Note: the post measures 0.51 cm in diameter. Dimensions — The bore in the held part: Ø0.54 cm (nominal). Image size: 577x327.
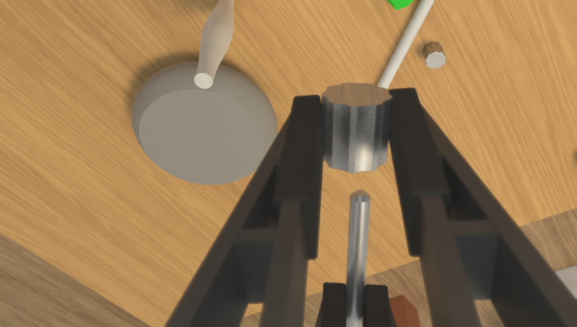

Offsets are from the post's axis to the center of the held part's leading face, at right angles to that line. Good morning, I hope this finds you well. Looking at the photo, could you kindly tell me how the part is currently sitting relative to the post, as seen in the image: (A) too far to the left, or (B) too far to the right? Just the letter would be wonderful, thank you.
A
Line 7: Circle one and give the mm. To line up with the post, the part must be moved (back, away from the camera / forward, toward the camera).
Back, away from the camera, 2 mm
